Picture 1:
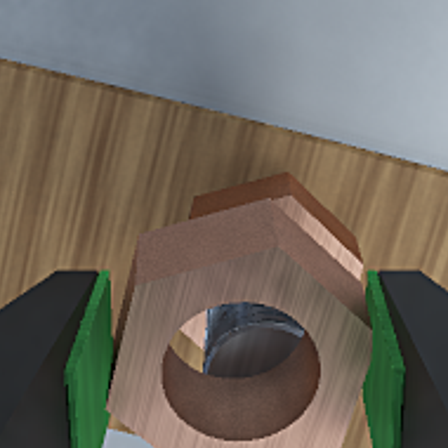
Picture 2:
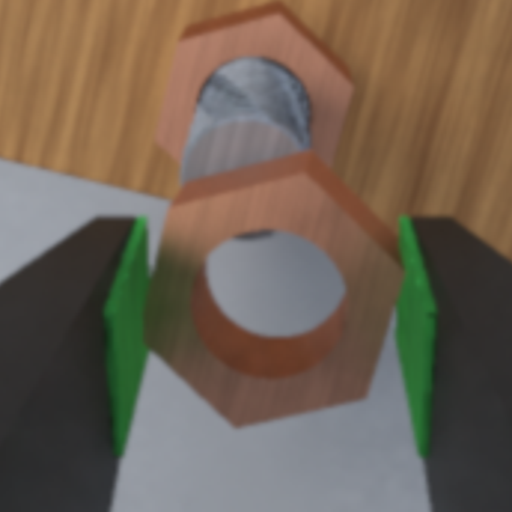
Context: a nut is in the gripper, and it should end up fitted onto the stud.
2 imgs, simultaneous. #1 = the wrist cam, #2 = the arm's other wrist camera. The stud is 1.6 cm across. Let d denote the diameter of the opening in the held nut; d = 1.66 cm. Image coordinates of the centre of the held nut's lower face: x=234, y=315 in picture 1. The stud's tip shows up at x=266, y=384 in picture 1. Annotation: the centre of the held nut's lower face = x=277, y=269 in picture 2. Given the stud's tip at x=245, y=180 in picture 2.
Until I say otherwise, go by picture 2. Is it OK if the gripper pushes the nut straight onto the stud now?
No. Tilt the nut's back end 4° to the right and 5° further from the camera, pivoting on its leading end. Move the nut 4.3 mm to the left and 9.7 mm nearer to the camera. Then guide it straight on.
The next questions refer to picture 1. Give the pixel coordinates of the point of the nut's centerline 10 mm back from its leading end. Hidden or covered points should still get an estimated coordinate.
x=239, y=357
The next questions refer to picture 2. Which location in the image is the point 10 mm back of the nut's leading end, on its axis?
x=271, y=295
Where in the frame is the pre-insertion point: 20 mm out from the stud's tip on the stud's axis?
x=239, y=239
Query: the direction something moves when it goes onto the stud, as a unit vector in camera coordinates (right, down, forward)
[0.00, -0.32, 0.95]
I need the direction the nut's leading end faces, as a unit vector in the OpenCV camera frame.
[0.06, -0.23, 0.97]
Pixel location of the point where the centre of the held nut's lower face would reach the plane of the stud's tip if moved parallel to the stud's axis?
x=277, y=260
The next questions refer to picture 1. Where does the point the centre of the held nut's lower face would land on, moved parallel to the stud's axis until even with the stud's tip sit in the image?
x=235, y=306
